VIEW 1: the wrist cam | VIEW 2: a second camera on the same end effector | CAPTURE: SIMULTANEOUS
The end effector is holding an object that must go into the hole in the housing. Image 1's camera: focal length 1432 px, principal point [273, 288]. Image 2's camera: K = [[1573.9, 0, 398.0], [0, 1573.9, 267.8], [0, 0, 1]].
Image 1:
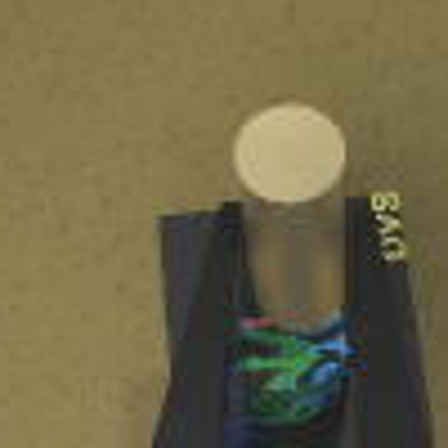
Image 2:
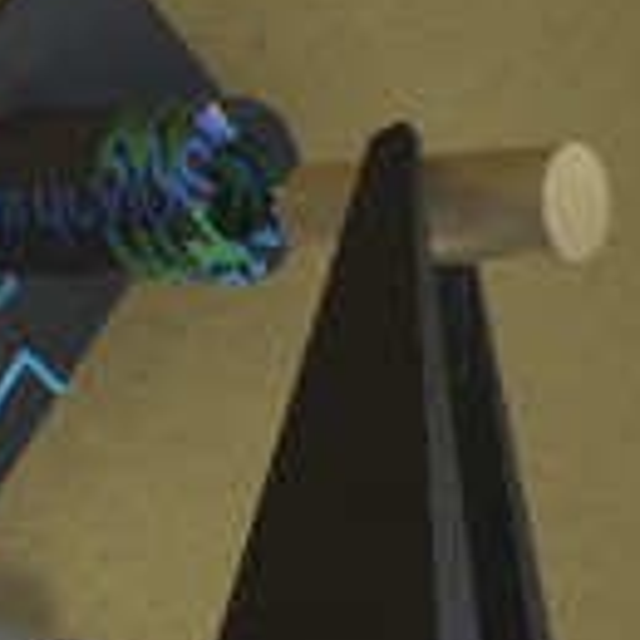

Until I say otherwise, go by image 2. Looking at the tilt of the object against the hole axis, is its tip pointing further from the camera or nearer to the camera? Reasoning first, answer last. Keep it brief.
Tip at [314, 213]
30 mm back along its center line: [535, 203]
If it were straight, that would be at [540, 213]
The difference has a component of 4.9 px nearer to the camera
At about 5.61 px/mm, that's 4.9 / 5.61 = 0.9 mm
Its tail end leans asin(0.9 / 30) = 2° that way, so its tip points further from the camera
=> Further
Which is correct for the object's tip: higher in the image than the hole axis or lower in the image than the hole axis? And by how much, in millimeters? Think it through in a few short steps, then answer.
Tip at [314, 213], hole at [241, 190]
Gap along the axis ≈ 9.3 mm
Pushed straight in, it lands at [253, 213]
Its miss has a component of 23.0 px toward the bottom of the picture
Scale that way ≈ 8.78 px/mm
Offset = 23.0 / 8.78 = 2.6 mm
=> Lower, 2.6 mm
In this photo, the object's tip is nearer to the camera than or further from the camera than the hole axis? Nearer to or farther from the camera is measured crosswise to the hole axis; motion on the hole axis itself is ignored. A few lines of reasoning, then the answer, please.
Image 2: tip at [314, 213], hole at [241, 190]
Image 1: tip at [300, 289], hole at [275, 315]
Let g be the gap along the axis, d the offset away from image 2's camera, and s the offset downward in image 2
s ≈ 2.6 mm
In image 2 it looks 7.9 mm out along the axis: 0.72 g + 0.7 d - 0.01 s = 7.9
In image 1 it looks 3.2 mm across the axis (right is positive): 0.68 d + 0.74 s = 3.2
Solving: g = 9.2 mm, d = 1.9 mm
=> Further
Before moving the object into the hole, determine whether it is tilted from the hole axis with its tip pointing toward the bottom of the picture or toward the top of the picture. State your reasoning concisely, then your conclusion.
Tip at [314, 213]
30 mm back along its center line: [535, 203]
If it were straight, that would be at [540, 213]
The difference has a component of 10.2 px toward the top of the picture
At about 10.13 px/mm, that's 10.2 / 10.13 = 1.0 mm
Its tail end leans asin(1.0 / 30) = 2° that way, so its tip points toward the bottom of the picture
=> Down
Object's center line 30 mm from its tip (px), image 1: [291, 175]
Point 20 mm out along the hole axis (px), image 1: [274, 250]
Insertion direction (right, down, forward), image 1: [0.00, 0.40, 0.92]
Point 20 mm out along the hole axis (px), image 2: [377, 188]
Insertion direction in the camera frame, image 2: [-0.78, -0.02, 0.62]
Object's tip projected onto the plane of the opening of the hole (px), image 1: [299, 318]
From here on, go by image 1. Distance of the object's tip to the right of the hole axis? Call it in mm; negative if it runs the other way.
3.2
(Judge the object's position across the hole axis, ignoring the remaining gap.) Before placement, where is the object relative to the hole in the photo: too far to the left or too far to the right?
It's too far to the right.
